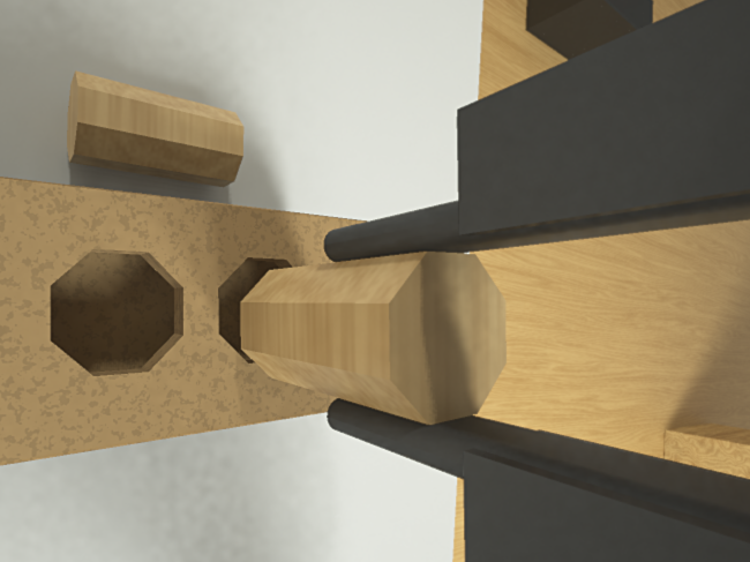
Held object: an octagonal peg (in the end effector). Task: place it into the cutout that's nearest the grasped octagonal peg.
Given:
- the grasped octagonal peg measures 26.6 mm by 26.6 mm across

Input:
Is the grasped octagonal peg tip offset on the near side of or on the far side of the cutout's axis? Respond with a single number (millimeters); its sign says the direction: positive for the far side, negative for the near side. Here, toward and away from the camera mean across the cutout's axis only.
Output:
2.8

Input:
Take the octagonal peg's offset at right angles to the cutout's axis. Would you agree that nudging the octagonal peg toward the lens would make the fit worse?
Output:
No

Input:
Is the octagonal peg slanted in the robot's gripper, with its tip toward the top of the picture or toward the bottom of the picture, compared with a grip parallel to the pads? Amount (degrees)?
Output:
Up, 0.4°

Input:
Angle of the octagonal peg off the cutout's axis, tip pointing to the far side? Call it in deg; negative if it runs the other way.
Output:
1.3
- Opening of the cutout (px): (267, 310)
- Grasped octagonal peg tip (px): (290, 323)
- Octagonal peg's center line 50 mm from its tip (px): (433, 334)
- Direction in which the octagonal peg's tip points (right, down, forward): [-0.56, 0.00, 0.83]
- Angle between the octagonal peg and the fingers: 0.4°
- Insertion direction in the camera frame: [-0.58, 0.01, 0.82]
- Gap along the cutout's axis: 7.0 mm
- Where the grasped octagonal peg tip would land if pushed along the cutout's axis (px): (276, 322)
